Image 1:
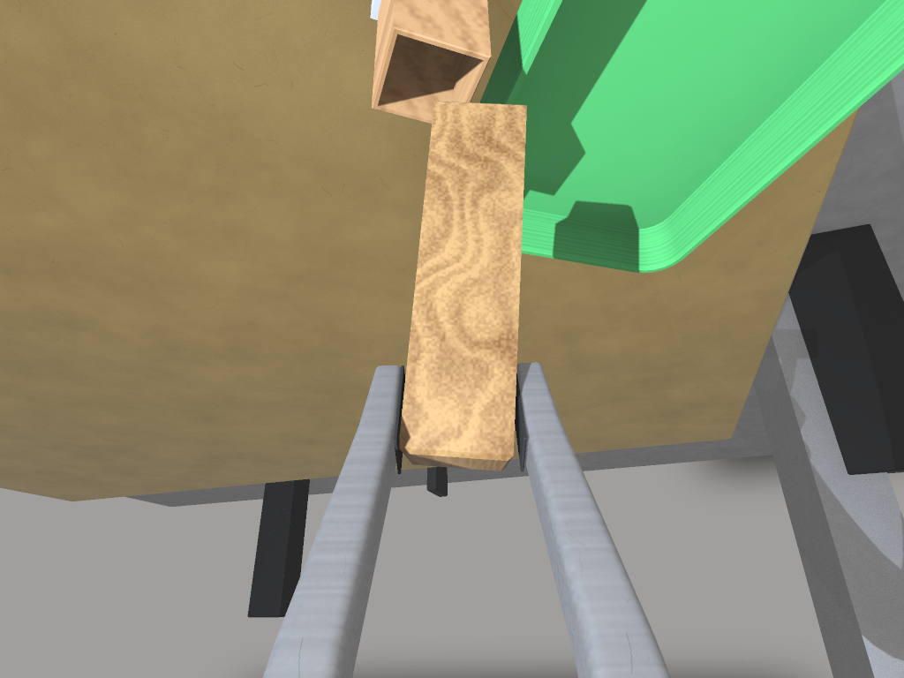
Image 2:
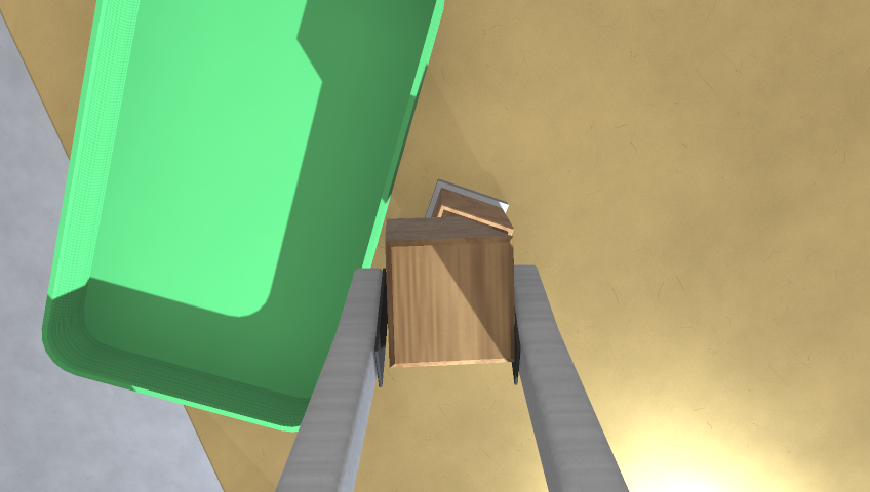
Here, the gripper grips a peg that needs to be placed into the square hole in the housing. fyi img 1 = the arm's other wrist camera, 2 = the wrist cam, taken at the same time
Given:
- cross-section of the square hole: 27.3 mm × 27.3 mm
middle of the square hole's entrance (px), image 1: (428, 84)
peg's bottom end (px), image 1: (479, 131)
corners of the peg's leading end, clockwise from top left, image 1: (438, 101), (522, 104), (515, 157), (442, 154)
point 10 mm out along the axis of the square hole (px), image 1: (428, 106)
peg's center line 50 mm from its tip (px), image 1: (469, 276)
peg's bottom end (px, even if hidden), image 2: (423, 253)
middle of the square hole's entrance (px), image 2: (464, 252)
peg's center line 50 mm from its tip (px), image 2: (433, 270)
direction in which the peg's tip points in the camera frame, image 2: [-0.08, -0.08, 0.99]
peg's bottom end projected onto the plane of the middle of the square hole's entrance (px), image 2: (425, 243)
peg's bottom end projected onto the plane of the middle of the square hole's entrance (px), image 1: (477, 93)
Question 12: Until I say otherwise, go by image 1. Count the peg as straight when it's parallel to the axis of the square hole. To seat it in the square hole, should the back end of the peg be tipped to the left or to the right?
right
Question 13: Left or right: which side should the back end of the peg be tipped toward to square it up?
Right
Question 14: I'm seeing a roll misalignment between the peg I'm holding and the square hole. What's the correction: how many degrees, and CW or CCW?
20° CW
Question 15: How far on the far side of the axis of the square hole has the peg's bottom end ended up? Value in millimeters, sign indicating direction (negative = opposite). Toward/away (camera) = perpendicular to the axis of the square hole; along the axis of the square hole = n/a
3.9
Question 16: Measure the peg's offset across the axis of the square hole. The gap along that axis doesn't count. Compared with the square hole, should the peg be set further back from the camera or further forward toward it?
Further forward
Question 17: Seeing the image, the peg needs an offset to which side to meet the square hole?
The left
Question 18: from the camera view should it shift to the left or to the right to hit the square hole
to the left
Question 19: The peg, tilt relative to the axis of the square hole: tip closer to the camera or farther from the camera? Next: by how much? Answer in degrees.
closer, 8°
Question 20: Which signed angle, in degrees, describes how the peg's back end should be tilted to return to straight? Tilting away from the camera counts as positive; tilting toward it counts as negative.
-8°
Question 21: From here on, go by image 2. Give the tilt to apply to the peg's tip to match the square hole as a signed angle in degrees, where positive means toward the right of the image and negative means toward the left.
+5°
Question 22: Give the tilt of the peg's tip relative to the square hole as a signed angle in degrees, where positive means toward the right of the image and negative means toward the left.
-5°
